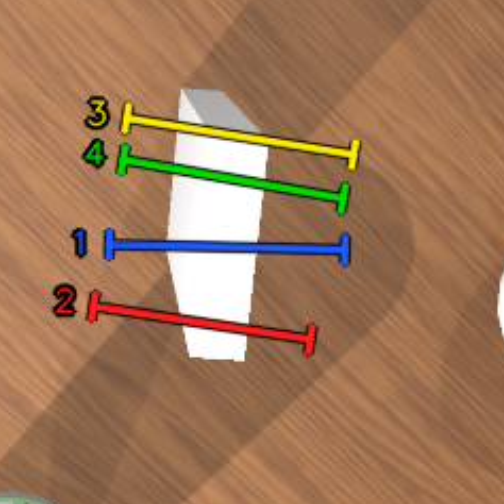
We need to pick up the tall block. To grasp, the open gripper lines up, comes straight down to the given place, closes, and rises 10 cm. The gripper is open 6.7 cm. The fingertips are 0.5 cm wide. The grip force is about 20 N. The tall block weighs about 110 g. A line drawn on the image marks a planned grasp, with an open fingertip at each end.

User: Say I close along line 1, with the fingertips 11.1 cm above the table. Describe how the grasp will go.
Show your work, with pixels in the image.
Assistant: Open fingertips: (109, 244) and (344, 249)
Way in: clear.
The fingers overlap it by 0.6 cm from their tips.
Width at the pads: 1.5 cm
Once gripped, the pads press on it head-on.
Weight: about 110 g
Center of mass: (208, 205), 0.1 cm horizontally from the middle of where it's gripped
The pads can hold that.
Answer: It's held firmly, and lifts cleanly.
